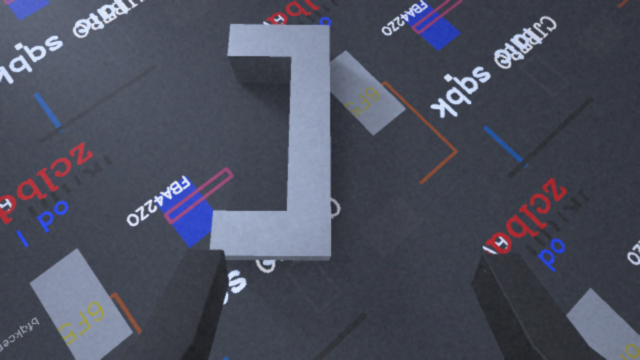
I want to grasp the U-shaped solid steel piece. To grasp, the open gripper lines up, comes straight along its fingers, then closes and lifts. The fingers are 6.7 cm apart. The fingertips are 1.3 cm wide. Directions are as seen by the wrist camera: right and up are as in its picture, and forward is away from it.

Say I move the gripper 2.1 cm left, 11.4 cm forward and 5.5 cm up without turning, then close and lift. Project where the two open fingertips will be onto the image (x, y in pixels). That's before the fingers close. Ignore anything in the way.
[242, 126] and [356, 128]

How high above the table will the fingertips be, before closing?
2.5 cm

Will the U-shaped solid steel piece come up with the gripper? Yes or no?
Yes
